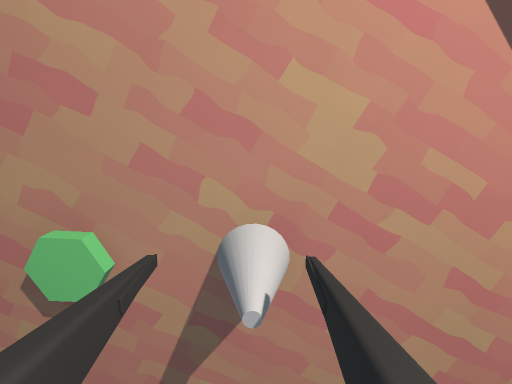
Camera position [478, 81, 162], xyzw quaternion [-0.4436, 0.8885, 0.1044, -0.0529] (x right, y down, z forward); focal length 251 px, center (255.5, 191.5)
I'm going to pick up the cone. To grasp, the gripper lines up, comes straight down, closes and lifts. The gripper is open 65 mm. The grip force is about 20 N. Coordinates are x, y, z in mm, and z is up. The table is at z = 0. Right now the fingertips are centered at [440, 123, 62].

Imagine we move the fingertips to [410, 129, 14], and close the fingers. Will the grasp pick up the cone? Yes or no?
Yes

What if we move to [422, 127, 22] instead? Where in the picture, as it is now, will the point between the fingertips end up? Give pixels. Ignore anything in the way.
[250, 253]

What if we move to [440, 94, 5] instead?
[274, 191]
